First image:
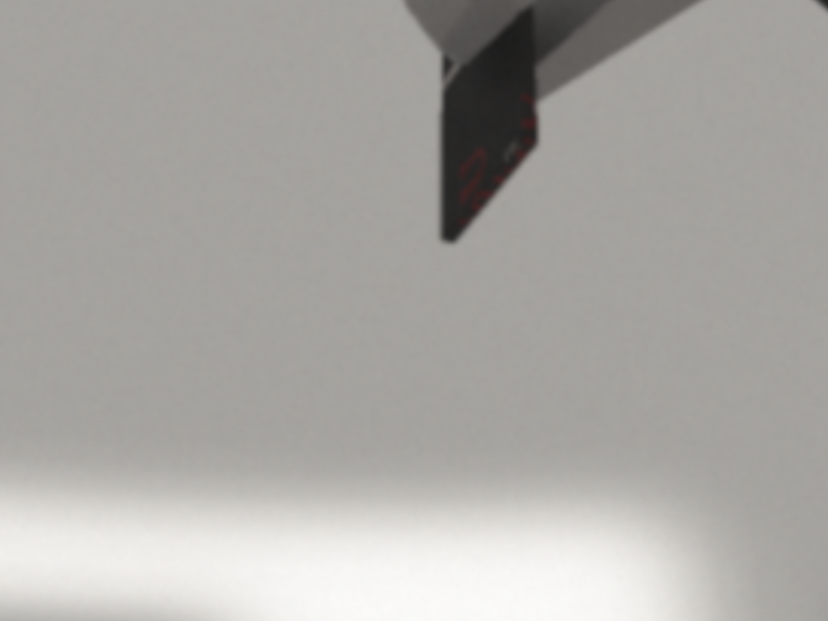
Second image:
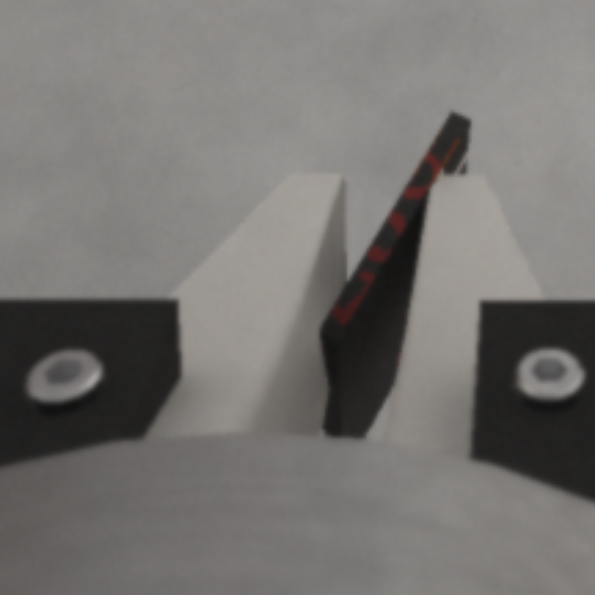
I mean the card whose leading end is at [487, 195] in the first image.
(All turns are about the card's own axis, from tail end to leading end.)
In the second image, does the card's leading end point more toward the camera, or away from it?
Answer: away
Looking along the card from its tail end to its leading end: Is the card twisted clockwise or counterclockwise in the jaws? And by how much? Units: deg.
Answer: clockwise, 25°
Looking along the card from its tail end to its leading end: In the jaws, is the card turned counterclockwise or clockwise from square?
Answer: clockwise
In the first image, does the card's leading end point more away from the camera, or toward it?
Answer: toward
